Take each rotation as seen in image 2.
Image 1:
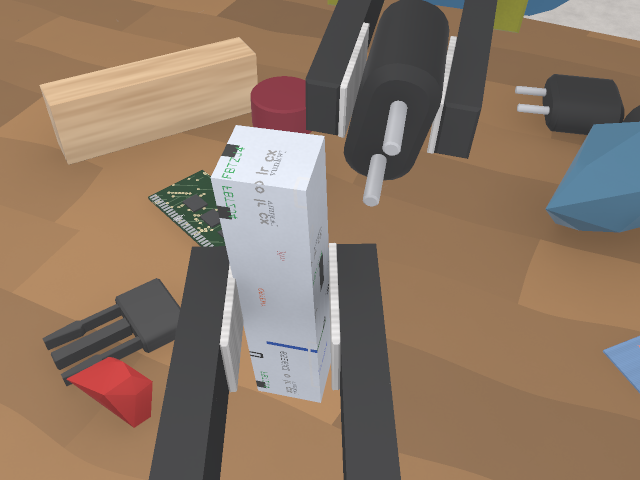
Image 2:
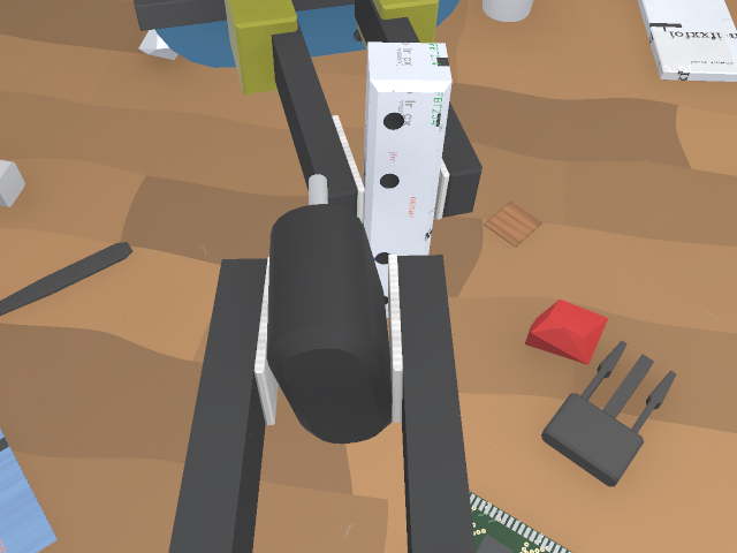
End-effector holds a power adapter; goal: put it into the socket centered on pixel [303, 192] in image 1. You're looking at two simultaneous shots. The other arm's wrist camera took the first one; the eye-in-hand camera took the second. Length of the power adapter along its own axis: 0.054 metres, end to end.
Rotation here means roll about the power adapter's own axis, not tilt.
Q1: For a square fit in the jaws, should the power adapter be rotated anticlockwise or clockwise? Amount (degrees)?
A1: 11° clockwise
